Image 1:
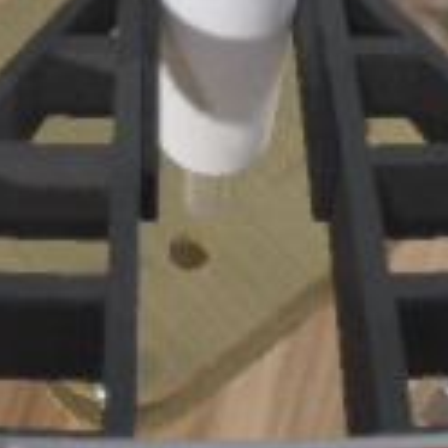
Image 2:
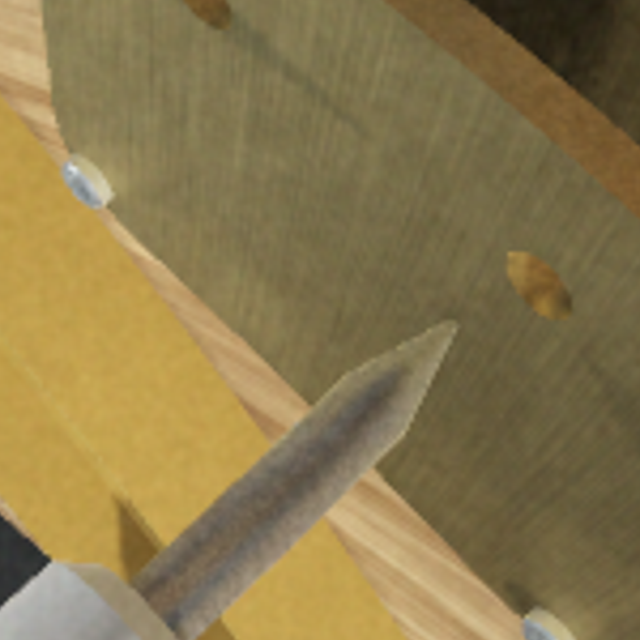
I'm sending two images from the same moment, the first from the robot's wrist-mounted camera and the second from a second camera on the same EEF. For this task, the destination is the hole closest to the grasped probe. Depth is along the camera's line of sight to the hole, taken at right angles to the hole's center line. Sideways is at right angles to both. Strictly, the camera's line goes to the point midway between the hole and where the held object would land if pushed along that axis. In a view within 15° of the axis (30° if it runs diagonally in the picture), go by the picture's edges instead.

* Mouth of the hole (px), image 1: [189, 251]
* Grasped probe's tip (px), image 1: [203, 222]
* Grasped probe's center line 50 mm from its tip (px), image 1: [222, 43]
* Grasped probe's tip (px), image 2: [453, 323]
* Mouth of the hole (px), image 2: [538, 286]
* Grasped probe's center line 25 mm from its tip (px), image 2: [195, 579]
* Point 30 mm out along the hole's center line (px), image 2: [238, 591]
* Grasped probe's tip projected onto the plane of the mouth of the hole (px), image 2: [510, 263]
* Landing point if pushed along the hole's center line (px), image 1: [201, 239]
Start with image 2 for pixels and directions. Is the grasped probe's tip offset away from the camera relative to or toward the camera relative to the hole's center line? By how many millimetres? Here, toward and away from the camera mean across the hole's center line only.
Away, 1 mm
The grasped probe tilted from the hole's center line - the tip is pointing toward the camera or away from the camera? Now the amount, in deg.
0°
